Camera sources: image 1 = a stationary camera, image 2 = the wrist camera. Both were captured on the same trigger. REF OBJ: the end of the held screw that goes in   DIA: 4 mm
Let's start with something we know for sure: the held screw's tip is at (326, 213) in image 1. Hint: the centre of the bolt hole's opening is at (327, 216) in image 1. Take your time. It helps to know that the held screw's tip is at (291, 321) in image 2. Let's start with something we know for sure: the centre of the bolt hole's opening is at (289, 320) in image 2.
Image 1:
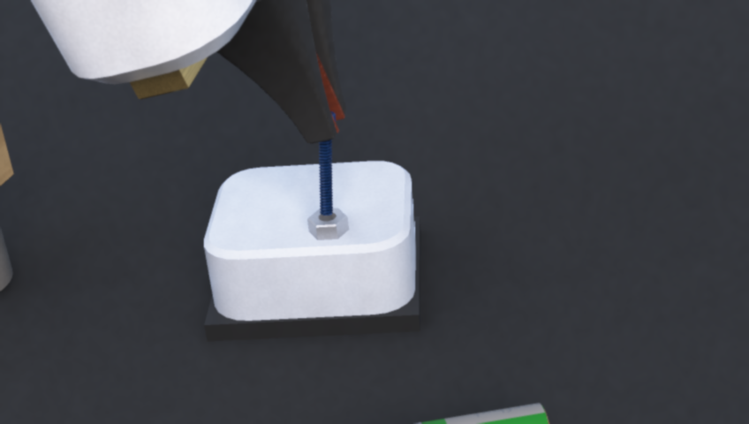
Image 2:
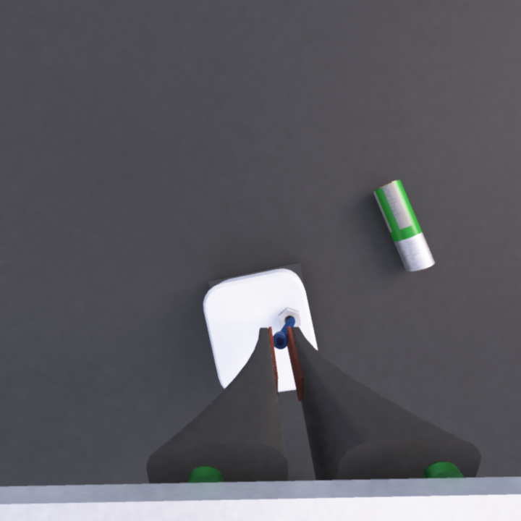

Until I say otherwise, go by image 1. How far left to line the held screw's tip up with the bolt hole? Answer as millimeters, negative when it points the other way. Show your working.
Leading end at (326, 213), bolt hole at (327, 216)
Gap along the axis ≈ 1.6 mm
Pushed straight in, it lands at (327, 218)
Its miss has a component of 0.4 px left
Scale that way ≈ 3.37 px/mm
Offset = 0.4 / 3.37 = 0.1 mm
Answer: -0.1
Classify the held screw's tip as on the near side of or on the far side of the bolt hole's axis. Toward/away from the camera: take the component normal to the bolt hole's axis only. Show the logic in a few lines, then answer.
Image 1: leading end at (326, 213), bolt hole at (327, 216)
Image 2: leading end at (291, 321), bolt hole at (289, 320)
Let g be the gap along the axis, d the offset away from image 1's camera, and s the offset to the right in image 1
s ≈ -0.1 mm
In image 1 it looks 0.9 mm out along the axis: 0.87 g + 0.5 d = 0.9
In image 2 it looks 0.8 mm across the axis (right is positive): -0.97 d - 0.26 s = 0.8
Solving: g = 1.5 mm, d = -0.8 mm
Answer: near side
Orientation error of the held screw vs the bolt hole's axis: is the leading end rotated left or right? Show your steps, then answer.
Leading end at (326, 213)
20 mm back along its center line: (325, 149)
If it were straight, that would be at (319, 153)
The difference has a component of 6.6 px right
At about 3.46 px/mm, that's 6.6 / 3.46 = 1.9 mm
Its back end leans asin(1.9 / 20) = 5° that way, so its leading end points left
Answer: left
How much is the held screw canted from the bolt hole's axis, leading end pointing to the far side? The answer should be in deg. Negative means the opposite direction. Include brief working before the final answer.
Leading end at (326, 213)
20 mm back along its center line: (325, 149)
If it were straight, that would be at (319, 153)
The difference has a component of 4.7 px to the far side
At about 1.57 px/mm, that's 4.7 / 1.57 = 3.0 mm
Its back end leans asin(3.0 / 20) = 9° that way, so its leading end points to the near side
Answer: -9
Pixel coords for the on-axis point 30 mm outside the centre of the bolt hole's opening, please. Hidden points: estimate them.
(316, 126)
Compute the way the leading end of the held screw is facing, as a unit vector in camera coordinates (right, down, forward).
[0.00, 0.93, 0.36]
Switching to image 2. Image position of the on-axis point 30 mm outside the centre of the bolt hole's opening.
(291, 343)
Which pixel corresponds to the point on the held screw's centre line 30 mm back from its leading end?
(279, 340)
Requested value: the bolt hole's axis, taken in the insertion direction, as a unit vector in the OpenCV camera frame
[0.12, -0.05, 0.99]
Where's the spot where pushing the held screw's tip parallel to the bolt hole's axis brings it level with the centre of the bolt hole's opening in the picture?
(291, 320)
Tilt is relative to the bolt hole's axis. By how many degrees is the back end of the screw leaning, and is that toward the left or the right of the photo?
10°, toward the left.
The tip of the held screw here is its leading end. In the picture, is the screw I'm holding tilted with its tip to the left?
No
